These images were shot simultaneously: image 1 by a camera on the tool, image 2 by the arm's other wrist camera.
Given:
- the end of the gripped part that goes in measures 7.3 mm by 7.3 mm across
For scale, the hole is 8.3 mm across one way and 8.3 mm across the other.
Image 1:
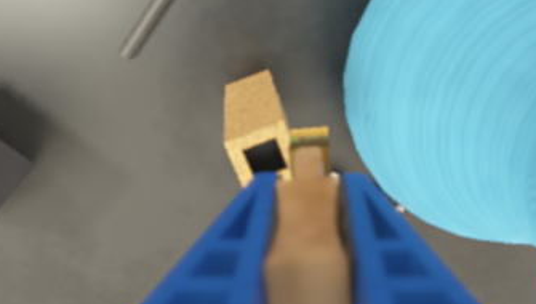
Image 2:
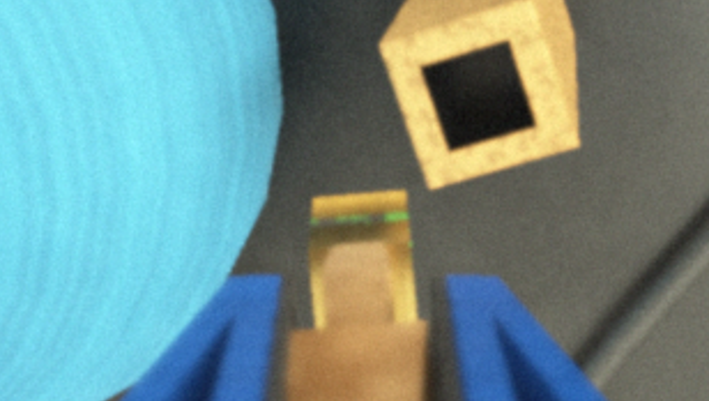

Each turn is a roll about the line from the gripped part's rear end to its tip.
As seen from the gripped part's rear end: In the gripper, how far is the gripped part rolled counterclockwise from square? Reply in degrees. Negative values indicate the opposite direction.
5.0

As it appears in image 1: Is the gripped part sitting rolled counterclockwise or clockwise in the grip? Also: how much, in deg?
counterclockwise, 5.0 deg

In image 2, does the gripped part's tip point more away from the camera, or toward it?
away
